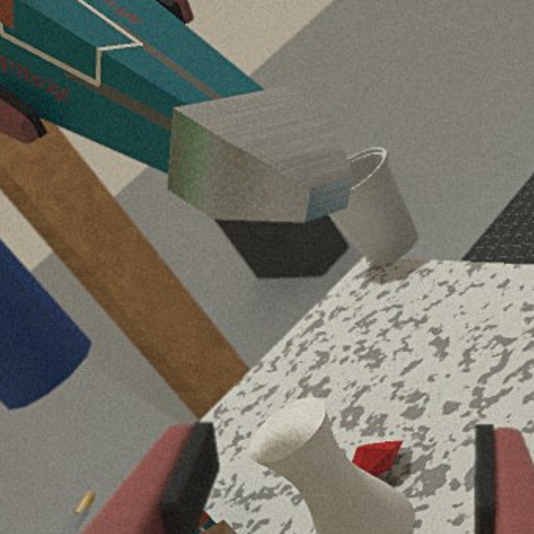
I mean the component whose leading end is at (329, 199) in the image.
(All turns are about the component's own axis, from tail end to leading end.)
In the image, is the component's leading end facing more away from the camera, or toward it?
toward
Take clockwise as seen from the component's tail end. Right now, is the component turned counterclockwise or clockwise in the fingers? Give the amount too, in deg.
counterclockwise, 29°
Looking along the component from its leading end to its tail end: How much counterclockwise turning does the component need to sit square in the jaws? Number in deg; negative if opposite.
+29
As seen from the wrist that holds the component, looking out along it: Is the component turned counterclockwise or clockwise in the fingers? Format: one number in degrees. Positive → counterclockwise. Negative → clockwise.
+29
